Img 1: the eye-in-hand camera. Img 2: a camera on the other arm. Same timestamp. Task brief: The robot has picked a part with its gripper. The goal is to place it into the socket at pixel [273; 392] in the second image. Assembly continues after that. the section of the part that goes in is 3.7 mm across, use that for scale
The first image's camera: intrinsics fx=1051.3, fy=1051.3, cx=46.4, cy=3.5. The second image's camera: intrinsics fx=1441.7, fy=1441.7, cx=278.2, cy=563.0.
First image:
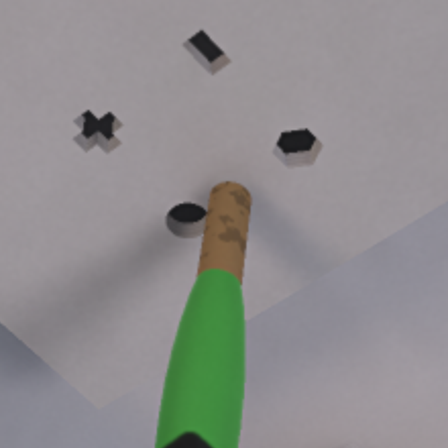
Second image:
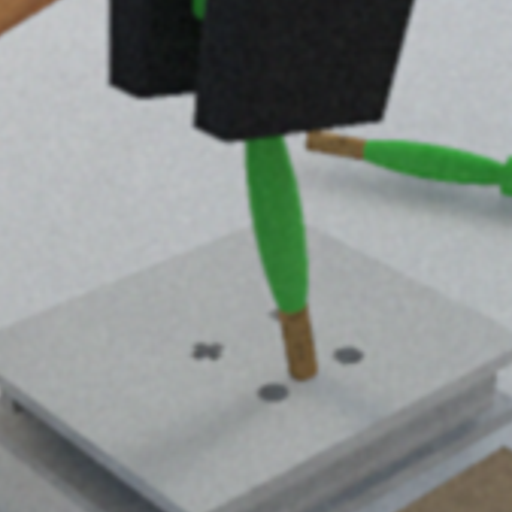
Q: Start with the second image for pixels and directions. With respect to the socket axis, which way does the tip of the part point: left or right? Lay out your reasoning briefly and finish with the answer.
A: Tip at [303, 371]
30 mm back along its center line: [267, 160]
If it were straight, that would be at [306, 139]
The difference has a component of 39.1 px left
At about 9.2 px/mm, that's 39.1 / 9.2 = 4.3 mm
Its rear end leans asin(4.3 / 30) = 8° that way, so its tip points right
Answer: right
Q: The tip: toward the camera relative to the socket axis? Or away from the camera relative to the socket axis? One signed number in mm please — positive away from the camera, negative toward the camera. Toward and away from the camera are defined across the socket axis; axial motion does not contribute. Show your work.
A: The second image: tip at [303, 371], socket at [273, 392]
The first image: tip at [230, 196], socket at [187, 220]
Let g be the gap along the axis, d the offset away from the second image's camera, and s the offset to the right in the second image
s ≈ 3.7 mm
In the second image it looks 2.5 mm out along the axis: 0.83 g + 0.55 d - 0.01 s = 2.5
In the first image it looks -2.1 mm out along the axis: 0.6 g - 0.8 d + 0.05 s = -2.1
Solving: g = 0.8 mm, d = 3.4 mm
Answer: 3.4
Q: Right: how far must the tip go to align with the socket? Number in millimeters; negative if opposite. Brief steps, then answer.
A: Tip at [303, 371], socket at [273, 392]
Gap along the axis ≈ 0.7 mm
Pushed straight in, it lands at [303, 376]
Its miss has a component of 30.3 px right
Scale that way ≈ 8.16 px/mm
Offset = 30.3 / 8.16 = 3.7 mm
Answer: -3.7
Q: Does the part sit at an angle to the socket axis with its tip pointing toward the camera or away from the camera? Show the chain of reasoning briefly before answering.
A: If it were straight, the part would be seen about 57° from end-on
It's seen about 50° from end-on
Its rear end leans 57 - 50 = 7° toward the camera, so its tip points away from the camera
Answer: away
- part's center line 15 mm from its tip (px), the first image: [212, 326]
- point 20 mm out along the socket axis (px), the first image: [193, 382]
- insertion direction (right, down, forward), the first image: [0.10, -0.43, 0.90]
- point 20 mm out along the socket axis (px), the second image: [272, 243]
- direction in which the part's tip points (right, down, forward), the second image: [0.14, 0.66, 0.73]
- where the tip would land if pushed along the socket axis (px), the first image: [230, 191]
